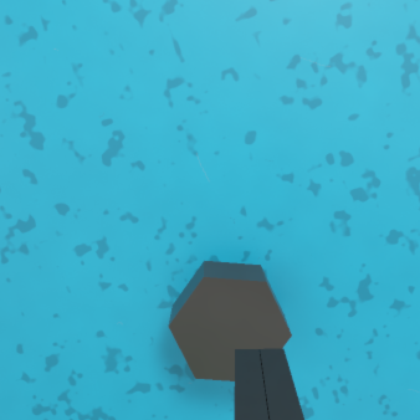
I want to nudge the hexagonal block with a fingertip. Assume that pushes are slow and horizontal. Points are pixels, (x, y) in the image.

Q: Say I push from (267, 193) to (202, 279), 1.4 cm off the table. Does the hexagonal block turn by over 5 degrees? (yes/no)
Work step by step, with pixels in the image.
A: In the image, it goes mostly down.
The center of mass is at (229, 319).
The push's line passes left of the center of mass.
Pushing down, left of the center of mass, turns it counterclockwise.
Answer: yes
